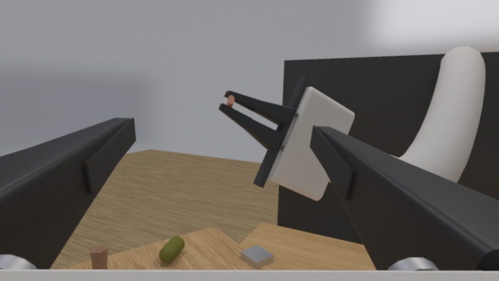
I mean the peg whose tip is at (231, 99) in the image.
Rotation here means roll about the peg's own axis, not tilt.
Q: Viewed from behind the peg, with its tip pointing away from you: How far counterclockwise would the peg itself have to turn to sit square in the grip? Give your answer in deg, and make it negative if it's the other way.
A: 25
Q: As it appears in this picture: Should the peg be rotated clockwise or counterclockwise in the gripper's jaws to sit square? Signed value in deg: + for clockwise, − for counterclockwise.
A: 25
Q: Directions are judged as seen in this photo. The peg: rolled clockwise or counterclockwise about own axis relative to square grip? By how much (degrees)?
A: 25° counterclockwise
